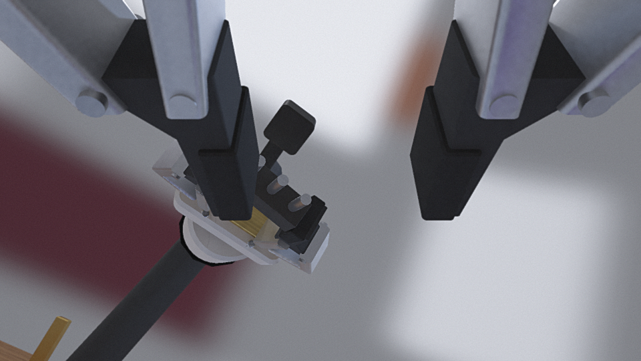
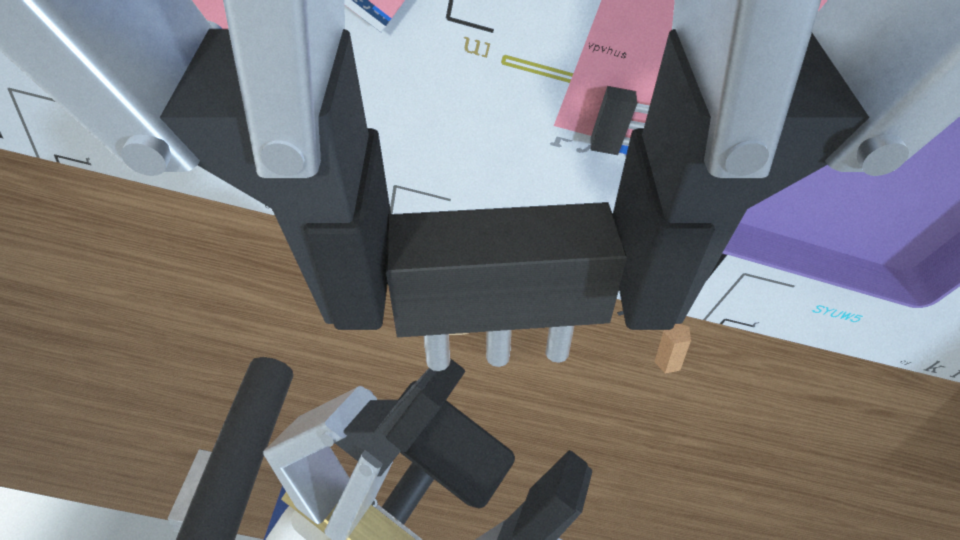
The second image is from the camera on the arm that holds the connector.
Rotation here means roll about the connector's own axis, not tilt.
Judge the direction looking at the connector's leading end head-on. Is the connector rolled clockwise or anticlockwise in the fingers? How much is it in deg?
clockwise, 5°

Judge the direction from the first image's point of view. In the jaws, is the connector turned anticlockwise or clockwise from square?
clockwise
